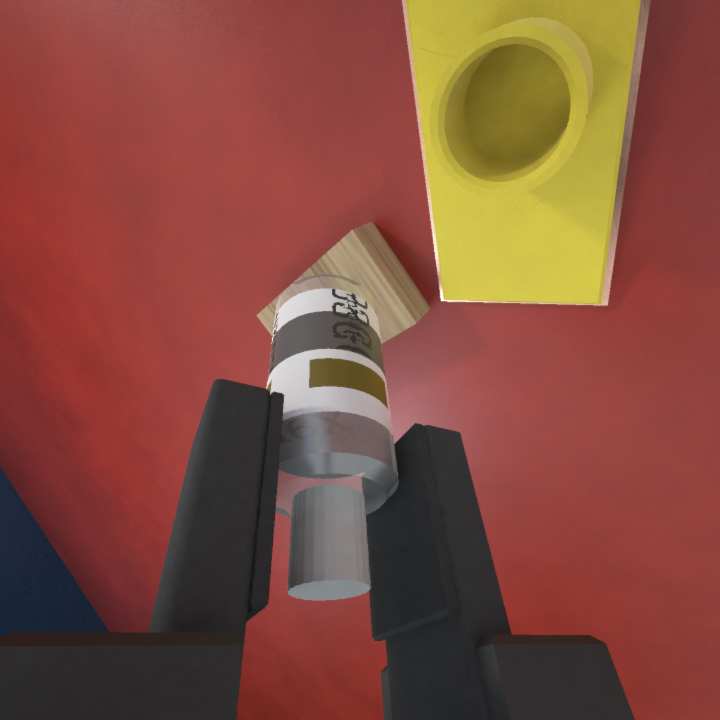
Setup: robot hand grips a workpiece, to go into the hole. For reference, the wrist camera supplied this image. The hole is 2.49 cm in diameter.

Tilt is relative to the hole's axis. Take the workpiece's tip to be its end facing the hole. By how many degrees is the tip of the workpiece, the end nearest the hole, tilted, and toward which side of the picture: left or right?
28.5° to the left

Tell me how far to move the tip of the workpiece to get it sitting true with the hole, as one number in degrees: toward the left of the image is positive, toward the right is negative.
-28.5°

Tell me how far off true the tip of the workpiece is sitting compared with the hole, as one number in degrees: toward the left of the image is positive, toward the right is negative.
28.5°

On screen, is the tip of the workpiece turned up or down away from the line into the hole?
up

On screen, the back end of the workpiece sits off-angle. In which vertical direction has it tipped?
Down

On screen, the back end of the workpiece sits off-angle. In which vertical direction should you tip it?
Up

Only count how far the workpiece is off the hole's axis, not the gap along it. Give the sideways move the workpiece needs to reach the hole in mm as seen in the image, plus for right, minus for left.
+23.5 mm

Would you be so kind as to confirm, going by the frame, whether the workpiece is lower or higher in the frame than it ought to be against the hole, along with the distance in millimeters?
Lower, 31.2 mm
